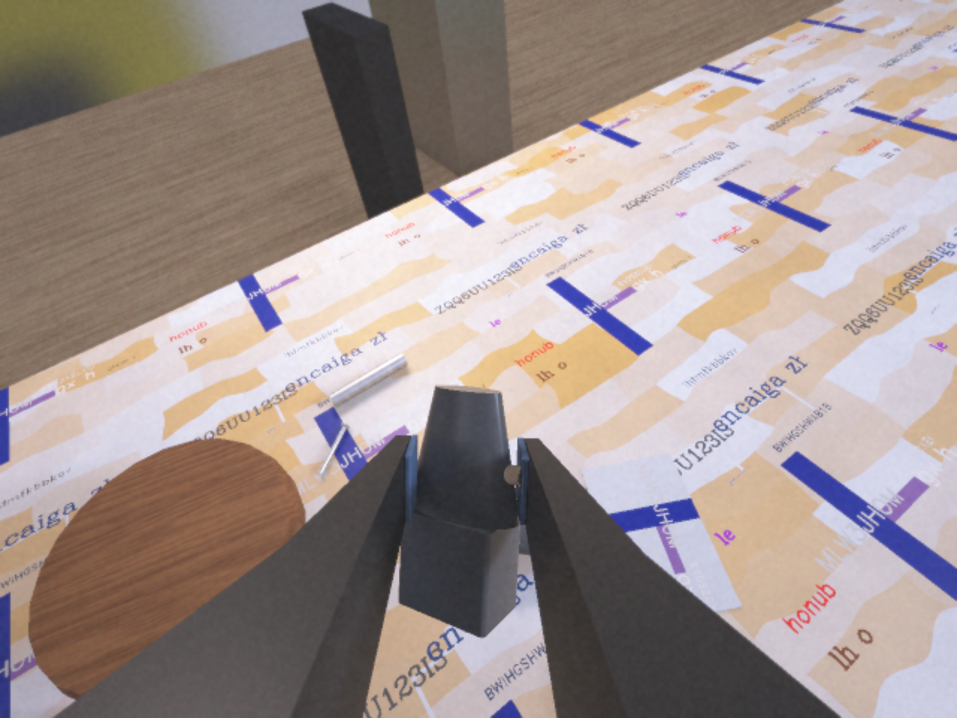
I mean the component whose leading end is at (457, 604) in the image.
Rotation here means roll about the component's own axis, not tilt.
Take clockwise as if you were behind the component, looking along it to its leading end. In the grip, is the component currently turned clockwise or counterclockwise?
clockwise
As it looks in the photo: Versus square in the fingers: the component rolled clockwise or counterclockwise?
clockwise
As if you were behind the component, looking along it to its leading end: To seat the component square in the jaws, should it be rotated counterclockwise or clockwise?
counterclockwise
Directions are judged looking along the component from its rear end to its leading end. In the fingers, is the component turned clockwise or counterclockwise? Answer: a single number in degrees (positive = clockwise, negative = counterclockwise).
31.7
